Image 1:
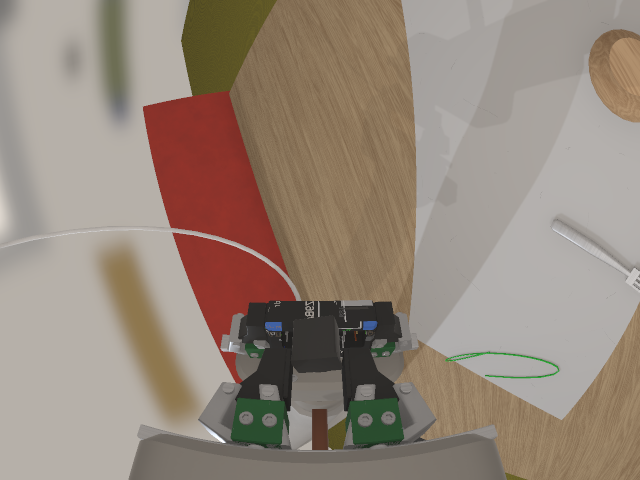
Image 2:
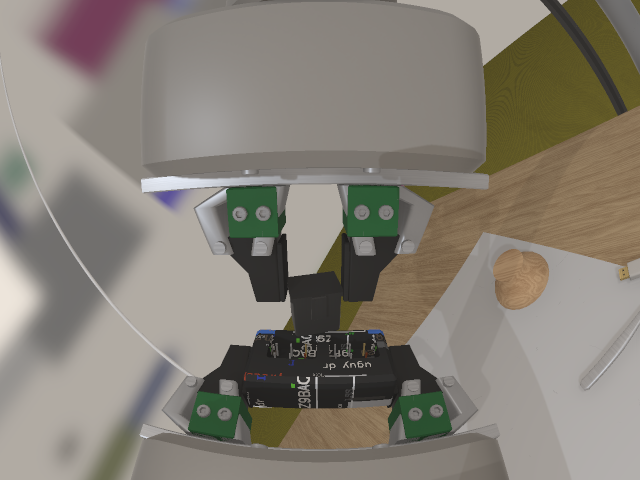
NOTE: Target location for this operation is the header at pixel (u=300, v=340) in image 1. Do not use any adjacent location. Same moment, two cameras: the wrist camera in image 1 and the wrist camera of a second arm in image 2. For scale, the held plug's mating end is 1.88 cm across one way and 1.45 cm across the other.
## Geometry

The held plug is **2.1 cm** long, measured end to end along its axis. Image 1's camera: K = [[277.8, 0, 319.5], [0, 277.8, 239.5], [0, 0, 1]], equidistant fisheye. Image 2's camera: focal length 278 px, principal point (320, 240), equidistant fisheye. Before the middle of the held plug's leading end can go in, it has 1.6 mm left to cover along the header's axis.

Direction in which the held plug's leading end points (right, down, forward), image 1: [-0.01, -0.67, 0.74]
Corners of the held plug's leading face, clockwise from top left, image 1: (292, 319), (334, 314), (339, 330), (301, 334)
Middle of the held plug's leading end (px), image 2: (314, 322)

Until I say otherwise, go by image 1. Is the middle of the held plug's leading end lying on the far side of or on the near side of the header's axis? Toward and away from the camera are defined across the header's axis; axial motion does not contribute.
Near side

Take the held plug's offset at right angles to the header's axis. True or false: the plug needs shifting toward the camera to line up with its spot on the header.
False
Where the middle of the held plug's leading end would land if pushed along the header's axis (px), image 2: (315, 325)
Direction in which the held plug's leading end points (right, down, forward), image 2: [0.01, 0.90, 0.45]
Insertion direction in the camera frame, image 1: [-0.02, -0.55, 0.83]
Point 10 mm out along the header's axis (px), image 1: (299, 356)

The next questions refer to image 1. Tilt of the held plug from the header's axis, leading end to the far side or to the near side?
Near side
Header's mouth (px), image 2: (292, 346)
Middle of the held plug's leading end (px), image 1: (316, 325)

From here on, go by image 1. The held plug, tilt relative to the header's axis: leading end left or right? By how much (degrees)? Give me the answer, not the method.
0°
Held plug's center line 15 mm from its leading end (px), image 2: (314, 295)

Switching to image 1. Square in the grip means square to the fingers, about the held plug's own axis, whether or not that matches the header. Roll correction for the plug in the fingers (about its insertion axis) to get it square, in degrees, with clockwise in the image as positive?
13°

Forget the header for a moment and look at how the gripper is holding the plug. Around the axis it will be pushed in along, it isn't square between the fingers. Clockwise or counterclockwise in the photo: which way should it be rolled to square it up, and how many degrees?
clockwise, 13 degrees

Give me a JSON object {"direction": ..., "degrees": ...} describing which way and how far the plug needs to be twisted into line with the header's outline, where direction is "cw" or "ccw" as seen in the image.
{"direction": "cw", "degrees": 13}

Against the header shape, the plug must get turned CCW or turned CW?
CW
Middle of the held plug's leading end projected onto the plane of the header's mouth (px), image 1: (316, 322)
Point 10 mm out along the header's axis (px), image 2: (291, 325)

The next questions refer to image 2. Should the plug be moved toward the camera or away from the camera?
toward the camera
